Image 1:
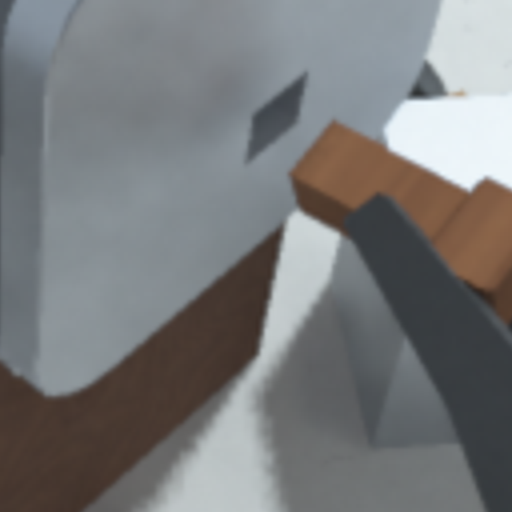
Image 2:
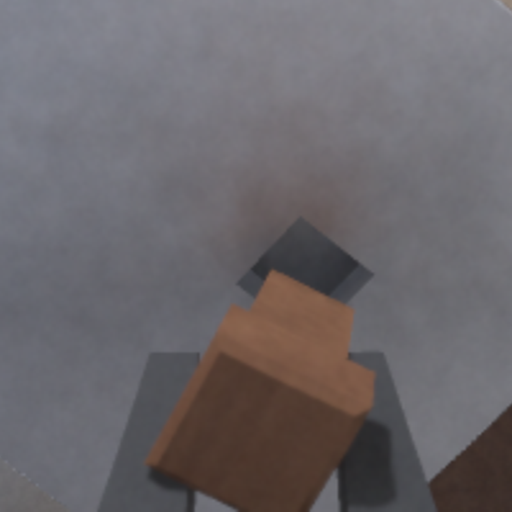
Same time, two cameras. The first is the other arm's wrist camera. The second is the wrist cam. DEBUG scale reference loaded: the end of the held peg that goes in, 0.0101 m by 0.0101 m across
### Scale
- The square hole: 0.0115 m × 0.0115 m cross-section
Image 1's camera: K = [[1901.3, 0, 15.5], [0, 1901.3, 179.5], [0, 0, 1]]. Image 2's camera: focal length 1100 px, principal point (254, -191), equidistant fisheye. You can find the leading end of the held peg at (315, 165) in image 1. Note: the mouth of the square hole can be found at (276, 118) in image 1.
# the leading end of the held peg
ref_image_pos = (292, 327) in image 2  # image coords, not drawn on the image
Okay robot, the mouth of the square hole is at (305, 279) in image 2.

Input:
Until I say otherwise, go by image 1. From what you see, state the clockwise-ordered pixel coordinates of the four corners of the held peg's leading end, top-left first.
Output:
(332, 118), (342, 158), (299, 212), (288, 173)
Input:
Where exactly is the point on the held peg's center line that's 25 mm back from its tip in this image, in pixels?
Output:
(473, 250)
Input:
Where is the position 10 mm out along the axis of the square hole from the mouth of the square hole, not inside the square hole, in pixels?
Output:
(331, 158)
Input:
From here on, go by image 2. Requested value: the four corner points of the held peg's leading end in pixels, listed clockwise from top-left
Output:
(271, 268), (354, 309), (312, 384), (231, 344)
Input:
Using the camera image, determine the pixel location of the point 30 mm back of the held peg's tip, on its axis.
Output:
(258, 431)
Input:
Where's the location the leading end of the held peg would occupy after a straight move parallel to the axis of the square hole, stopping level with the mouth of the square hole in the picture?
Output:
(293, 294)
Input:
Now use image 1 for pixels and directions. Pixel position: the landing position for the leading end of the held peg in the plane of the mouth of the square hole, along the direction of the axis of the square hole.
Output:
(264, 128)
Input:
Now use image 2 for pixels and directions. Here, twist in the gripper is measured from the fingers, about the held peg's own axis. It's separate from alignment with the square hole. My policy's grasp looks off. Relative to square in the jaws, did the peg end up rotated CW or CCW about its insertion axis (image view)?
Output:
CW
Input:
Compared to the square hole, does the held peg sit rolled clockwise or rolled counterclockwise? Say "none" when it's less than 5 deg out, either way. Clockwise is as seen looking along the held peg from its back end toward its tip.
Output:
counterclockwise
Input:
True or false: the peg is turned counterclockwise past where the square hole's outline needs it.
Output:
True
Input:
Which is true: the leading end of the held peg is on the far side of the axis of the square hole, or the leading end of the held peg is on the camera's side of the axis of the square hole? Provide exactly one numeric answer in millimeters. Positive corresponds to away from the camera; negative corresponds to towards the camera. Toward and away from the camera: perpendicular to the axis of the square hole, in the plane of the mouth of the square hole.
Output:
2
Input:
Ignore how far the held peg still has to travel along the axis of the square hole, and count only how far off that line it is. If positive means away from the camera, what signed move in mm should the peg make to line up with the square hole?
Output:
-2 mm
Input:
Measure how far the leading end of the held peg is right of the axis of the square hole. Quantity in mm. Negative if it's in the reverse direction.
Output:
-1
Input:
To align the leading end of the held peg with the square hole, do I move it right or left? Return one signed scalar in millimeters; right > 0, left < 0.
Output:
1
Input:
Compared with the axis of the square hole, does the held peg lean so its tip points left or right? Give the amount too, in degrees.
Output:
right, 5 deg
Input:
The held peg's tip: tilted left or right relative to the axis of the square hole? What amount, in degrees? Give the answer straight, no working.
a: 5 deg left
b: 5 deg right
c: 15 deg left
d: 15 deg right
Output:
b
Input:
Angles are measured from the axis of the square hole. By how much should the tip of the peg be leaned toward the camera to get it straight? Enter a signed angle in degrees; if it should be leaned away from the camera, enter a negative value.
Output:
8°
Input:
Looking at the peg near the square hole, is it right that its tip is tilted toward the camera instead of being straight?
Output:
No
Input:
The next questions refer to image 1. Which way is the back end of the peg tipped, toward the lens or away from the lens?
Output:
Toward the lens
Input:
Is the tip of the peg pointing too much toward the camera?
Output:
No
